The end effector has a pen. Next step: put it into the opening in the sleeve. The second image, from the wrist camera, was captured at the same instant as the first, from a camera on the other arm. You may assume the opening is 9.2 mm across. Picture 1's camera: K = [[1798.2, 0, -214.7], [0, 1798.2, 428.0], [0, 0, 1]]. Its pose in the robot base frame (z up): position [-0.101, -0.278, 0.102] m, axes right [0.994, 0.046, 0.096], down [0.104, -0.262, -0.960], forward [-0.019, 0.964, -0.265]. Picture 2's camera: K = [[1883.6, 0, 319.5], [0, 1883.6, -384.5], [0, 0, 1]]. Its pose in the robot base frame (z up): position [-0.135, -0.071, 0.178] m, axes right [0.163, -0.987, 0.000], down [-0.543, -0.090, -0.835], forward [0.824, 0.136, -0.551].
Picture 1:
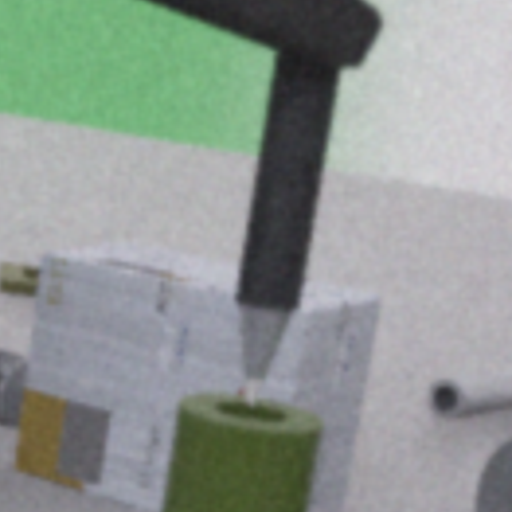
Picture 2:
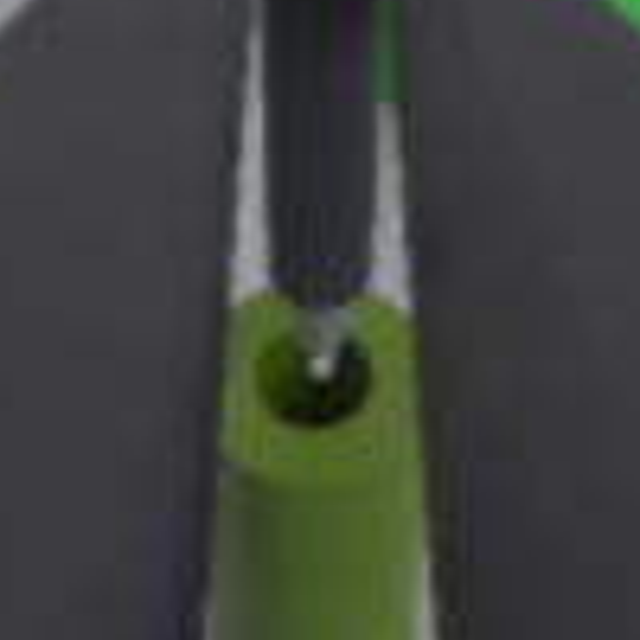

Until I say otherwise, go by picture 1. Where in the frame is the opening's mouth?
(250, 411)
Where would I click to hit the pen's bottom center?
(250, 402)
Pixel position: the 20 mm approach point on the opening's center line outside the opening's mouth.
(277, 255)
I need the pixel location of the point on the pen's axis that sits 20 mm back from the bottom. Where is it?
(276, 245)
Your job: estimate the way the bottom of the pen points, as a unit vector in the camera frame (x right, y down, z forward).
[-0.10, 0.96, 0.26]
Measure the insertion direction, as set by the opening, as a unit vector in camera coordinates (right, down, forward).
[-0.10, 0.96, 0.26]
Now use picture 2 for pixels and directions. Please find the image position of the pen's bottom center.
(320, 371)
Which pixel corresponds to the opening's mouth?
(314, 376)
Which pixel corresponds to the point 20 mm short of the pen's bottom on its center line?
(320, 196)
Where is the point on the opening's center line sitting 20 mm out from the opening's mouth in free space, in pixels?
(313, 203)
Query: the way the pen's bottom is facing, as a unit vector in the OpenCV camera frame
[0.00, 0.83, 0.55]
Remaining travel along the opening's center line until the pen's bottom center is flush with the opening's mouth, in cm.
0.12 cm
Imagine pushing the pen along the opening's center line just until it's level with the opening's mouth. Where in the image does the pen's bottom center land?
(320, 381)
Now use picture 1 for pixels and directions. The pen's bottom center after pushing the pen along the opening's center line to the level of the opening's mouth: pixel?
(248, 412)
